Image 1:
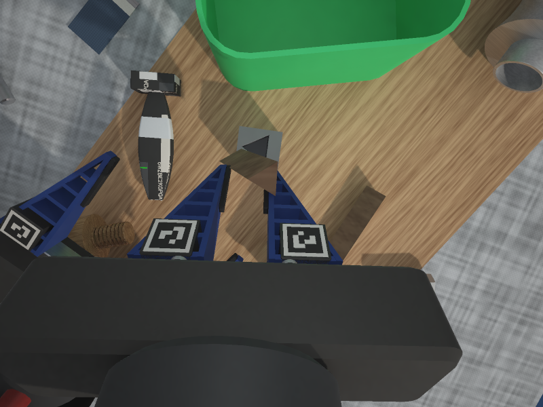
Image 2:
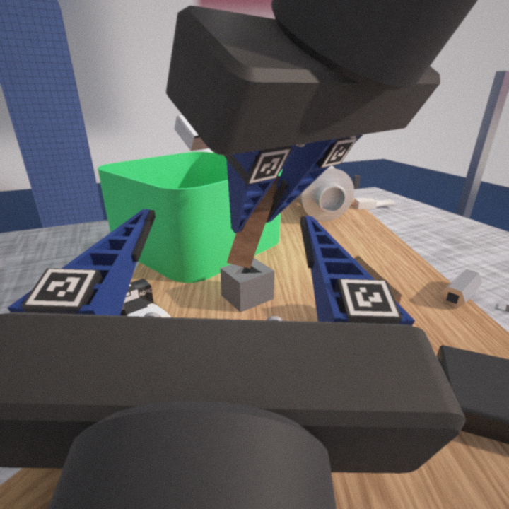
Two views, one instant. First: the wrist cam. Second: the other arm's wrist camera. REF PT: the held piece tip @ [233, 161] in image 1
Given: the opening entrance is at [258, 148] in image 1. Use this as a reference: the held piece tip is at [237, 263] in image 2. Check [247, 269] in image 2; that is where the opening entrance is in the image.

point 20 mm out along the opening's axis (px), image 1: [258, 148]
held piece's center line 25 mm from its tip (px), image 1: [245, 167]
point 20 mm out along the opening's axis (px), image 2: [247, 241]
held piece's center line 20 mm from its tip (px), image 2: [247, 232]
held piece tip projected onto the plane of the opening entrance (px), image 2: [237, 281]
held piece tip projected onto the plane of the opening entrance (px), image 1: [235, 160]

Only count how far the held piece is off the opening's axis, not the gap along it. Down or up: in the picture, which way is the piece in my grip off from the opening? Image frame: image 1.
down

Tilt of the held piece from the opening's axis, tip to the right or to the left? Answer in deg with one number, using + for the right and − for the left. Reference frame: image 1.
-19

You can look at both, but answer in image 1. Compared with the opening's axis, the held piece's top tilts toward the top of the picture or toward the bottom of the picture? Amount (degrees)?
6° down

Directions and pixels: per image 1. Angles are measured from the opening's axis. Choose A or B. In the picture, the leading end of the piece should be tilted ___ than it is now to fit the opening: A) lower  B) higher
A

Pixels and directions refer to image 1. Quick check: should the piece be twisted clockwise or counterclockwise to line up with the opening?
clockwise

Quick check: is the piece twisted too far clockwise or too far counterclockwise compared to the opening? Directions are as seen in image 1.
counterclockwise
